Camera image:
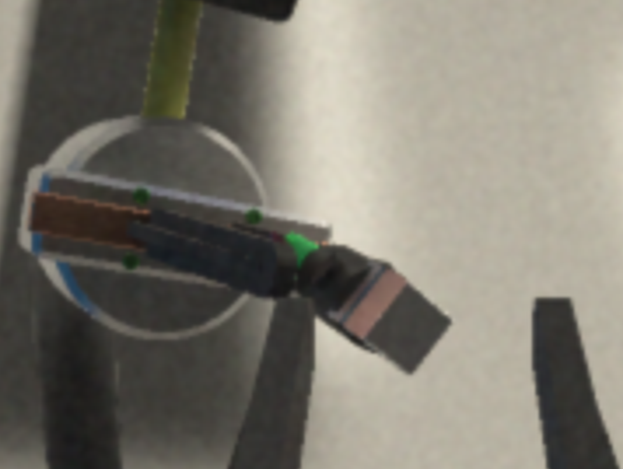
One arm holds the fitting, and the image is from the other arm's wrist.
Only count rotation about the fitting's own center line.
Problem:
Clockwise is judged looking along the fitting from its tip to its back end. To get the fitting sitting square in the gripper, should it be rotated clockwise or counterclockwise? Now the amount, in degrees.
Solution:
28° counterclockwise
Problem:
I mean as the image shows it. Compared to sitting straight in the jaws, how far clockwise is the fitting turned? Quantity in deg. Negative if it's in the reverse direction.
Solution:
+28
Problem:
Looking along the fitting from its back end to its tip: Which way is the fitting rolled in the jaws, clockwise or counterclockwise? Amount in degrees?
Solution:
28° counterclockwise
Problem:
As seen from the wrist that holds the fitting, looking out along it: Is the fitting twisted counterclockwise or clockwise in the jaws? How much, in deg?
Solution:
28° counterclockwise
